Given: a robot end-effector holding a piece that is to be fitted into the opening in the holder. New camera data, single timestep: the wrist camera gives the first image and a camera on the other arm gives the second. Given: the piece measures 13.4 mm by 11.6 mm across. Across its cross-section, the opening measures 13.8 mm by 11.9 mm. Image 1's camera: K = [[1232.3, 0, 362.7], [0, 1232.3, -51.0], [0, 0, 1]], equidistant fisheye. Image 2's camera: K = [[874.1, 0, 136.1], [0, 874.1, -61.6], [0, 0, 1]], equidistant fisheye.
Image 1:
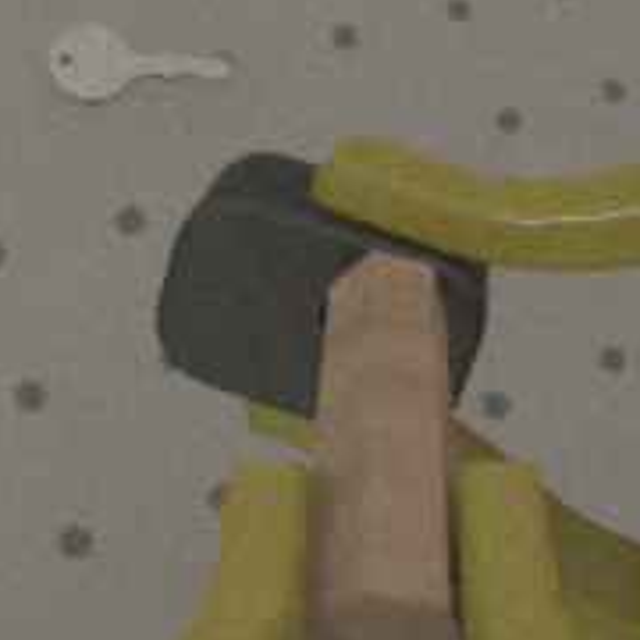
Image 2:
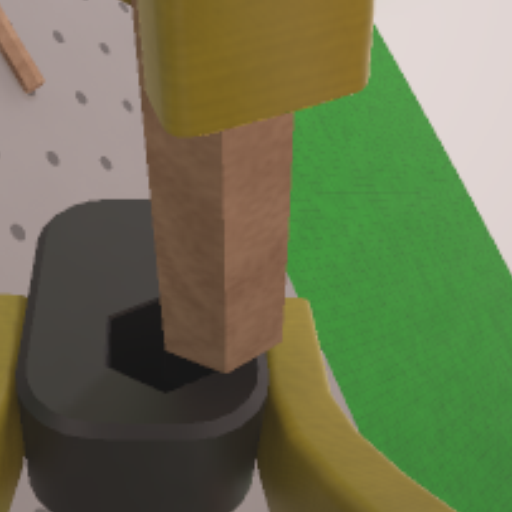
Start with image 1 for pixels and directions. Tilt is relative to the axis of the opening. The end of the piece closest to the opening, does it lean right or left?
It leans left.
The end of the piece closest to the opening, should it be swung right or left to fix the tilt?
It should be swung right.
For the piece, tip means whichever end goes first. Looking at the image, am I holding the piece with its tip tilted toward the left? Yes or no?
Yes
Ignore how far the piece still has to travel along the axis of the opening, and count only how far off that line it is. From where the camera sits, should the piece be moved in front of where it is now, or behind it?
behind
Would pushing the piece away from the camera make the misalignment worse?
No
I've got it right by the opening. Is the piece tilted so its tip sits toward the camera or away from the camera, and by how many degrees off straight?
Tip toward the camera, 5°
